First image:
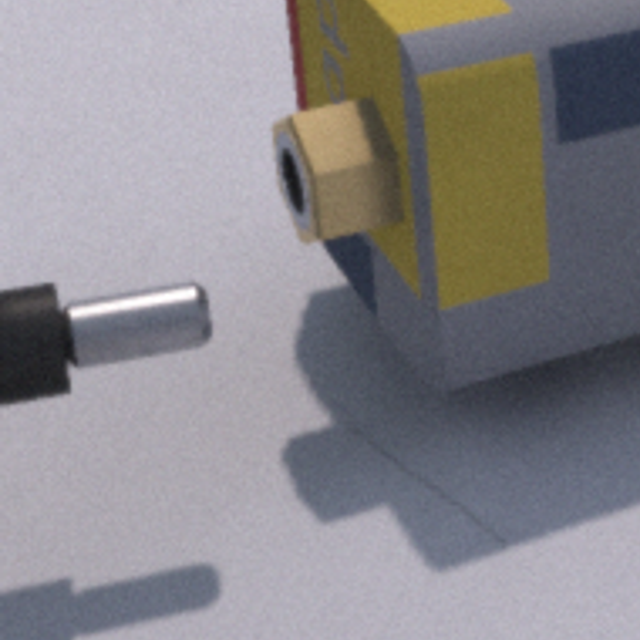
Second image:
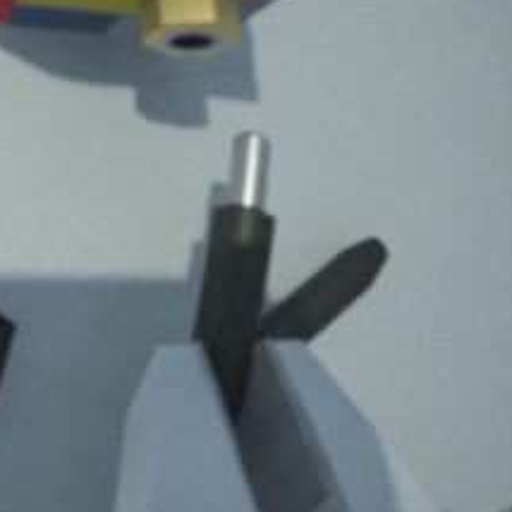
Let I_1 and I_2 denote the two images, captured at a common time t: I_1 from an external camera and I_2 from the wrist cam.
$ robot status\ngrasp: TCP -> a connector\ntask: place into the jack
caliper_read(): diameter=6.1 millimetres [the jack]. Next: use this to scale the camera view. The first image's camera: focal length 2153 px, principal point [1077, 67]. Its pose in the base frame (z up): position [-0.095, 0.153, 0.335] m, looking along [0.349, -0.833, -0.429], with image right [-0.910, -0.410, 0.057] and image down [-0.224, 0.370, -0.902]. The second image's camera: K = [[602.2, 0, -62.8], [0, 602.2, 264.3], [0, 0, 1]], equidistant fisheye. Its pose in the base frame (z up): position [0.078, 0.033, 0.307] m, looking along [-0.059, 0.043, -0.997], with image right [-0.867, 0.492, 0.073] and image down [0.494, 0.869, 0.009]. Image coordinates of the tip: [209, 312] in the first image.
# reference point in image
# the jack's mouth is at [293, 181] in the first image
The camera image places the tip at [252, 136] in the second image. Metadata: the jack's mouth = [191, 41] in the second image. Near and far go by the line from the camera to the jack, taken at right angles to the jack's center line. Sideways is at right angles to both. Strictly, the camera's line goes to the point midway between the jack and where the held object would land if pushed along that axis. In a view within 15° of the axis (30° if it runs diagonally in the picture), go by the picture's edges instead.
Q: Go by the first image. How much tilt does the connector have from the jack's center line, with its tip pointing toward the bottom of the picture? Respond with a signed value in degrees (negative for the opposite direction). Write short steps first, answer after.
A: Tip at [209, 312]
10 mm back along its center line: [76, 335]
If it were straight, that would be at [79, 346]
The difference has a component of 10.7 px toward the top of the picture
At about 12.49 px/mm, that's 10.7 / 12.49 = 0.9 mm
Its back end leans asin(0.9 / 10) = 5° that way, so its tip points toward the bottom of the picture
Answer: 5
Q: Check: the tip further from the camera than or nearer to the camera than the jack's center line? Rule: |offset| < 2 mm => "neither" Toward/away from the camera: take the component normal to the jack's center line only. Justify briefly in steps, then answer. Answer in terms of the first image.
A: The first image: tip at [209, 312], jack at [293, 181]
The second image: tip at [252, 136], jack at [191, 41]
Let g be the gap along the axis, d the offset away from the first image's camera, and s the offset downward in the first image
s ≈ 9.1 mm
In the first image it looks 8.7 mm out along the axis: 0.98 g + 0.22 d - 0.01 s = 8.7
In the second image it looks 7.9 mm across the axis (right is positive): -1.0 d + 0.01 s = 7.9
Solving: g = 10.7 mm, d = -7.8 mm
Answer: nearer
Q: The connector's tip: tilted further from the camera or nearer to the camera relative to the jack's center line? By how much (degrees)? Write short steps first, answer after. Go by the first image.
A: If it were straight, the connector would be seen about 80° from end-on
It's seen about 88° from end-on
Its back end leans 88 - 80 = 8° further from the camera, so its tip points nearer to the camera
Answer: nearer, 8 degrees
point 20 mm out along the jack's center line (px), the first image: [49, 238]
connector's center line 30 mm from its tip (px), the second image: [221, 353]
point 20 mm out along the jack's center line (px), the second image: [199, 195]
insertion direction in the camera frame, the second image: [0.01, -1.00, -0.01]
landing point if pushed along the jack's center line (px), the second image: [247, 62]
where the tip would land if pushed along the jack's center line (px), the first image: [340, 278]
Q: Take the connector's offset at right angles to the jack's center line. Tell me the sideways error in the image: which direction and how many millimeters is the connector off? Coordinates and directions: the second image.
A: Right, 7.5 mm
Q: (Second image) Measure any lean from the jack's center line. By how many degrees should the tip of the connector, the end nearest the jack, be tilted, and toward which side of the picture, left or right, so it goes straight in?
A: 8° to the left
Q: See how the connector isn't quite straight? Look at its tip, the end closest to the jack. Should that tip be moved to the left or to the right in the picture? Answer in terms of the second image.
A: Left
